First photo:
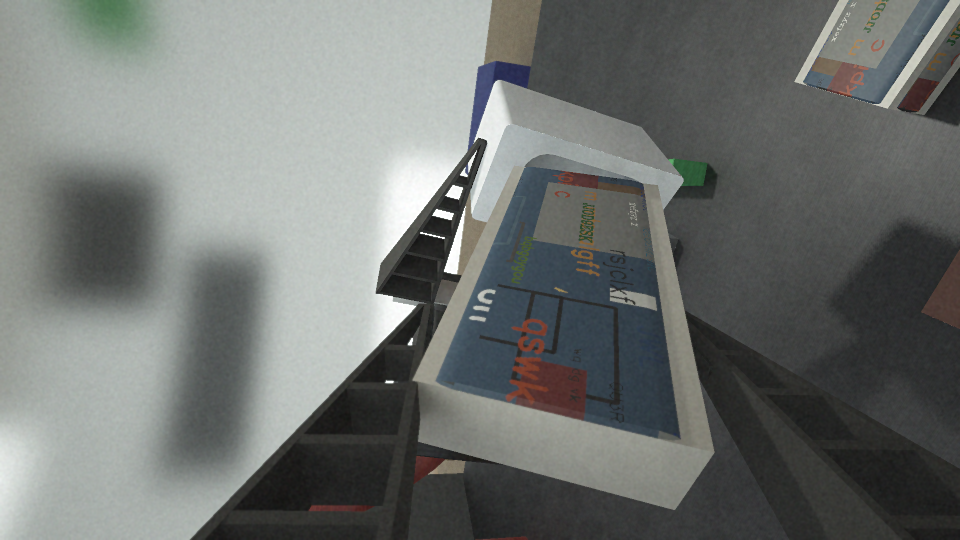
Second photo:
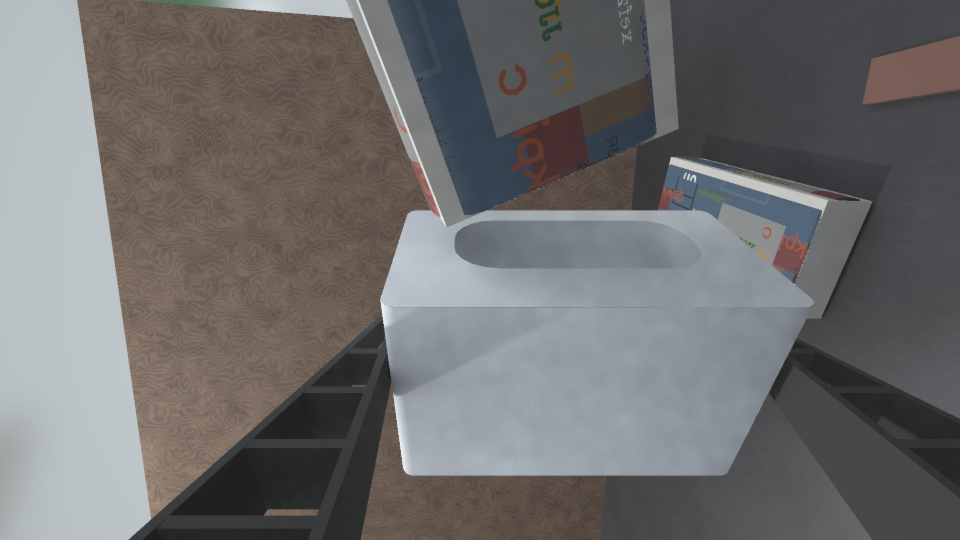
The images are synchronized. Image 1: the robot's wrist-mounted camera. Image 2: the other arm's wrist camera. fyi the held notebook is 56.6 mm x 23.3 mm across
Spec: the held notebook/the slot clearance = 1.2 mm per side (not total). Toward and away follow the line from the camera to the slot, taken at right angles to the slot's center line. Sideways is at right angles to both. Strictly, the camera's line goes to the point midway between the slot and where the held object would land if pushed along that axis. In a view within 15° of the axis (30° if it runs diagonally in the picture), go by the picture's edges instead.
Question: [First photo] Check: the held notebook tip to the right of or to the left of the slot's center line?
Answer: Left

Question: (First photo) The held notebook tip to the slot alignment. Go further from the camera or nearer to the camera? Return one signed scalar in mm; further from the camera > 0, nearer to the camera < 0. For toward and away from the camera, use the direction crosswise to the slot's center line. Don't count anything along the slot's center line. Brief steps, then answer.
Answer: The first photo: leading end at [577, 199], slot at [580, 192]
The second photo: leading end at [543, 167], slot at [573, 241]
Let g be the gap along the axis, d the offset away from the first photo's camera, and s the offset to the right in the first photo
s ≈ -2.5 mm
In the first photo it looks 2.2 mm out along the axis: 0.57 g + 0.82 d + 0.01 s = 2.2
In the second photo it looks 16.5 mm out along the axis: 0.9 g - 0.21 d + 0.39 s = 16.5
Solving: g = 17.3 mm, d = -9.3 mm
Final answer: +9.3

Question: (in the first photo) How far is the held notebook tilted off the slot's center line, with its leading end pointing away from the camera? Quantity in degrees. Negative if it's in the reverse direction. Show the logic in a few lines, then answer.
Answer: Leading end at [577, 199]
50 mm back along its center line: [567, 268]
If it were straight, that would be at [612, 283]
The difference has a component of 25.0 px nearer to the camera
At about 2.23 px/mm, that's 25.0 / 2.23 = 11.2 mm
Its back end leans asin(11.2 / 50) = 13° that way, so its leading end points further from the camera
Final answer: +13

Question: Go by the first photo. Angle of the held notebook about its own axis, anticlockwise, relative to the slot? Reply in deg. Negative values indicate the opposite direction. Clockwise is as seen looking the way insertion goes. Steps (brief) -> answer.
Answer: Across its leading end, its midline runs from [510, 189] to [648, 210]
Matched to the slot, that would run from [514, 172] to [640, 226]
So it's rolled about 17° anticlockwise
Final answer: +17

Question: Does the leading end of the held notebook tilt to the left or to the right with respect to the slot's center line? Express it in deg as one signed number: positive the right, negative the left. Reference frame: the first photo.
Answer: +12

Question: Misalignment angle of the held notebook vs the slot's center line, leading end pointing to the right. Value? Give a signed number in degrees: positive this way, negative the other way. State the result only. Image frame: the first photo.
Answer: +12

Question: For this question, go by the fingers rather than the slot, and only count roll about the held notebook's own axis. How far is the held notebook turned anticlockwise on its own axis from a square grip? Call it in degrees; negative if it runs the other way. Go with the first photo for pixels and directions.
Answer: 0
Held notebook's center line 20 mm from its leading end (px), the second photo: [521, 79]
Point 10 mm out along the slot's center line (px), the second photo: [579, 203]
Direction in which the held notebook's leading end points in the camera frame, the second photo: [0.31, 0.81, 0.50]
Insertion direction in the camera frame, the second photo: [0.00, 0.85, 0.52]
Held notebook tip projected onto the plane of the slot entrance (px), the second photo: [537, 233]
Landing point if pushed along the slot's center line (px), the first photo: [568, 178]
